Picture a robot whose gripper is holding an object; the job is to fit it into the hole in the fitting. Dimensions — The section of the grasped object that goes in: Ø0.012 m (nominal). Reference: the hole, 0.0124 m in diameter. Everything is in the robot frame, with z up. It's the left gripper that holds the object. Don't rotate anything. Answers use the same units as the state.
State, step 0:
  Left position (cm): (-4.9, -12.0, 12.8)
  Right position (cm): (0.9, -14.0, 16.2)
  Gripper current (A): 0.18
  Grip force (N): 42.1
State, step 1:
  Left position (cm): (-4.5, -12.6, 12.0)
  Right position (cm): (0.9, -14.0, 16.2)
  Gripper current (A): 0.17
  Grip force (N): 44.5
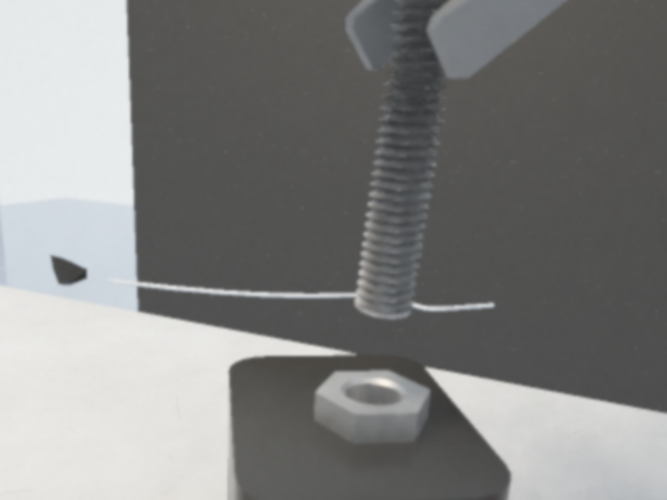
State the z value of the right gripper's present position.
16.2
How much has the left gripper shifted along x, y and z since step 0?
(0.4, -0.6, -0.8)
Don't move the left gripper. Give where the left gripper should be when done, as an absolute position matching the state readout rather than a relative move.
(-4.5, -12.6, 12.0)
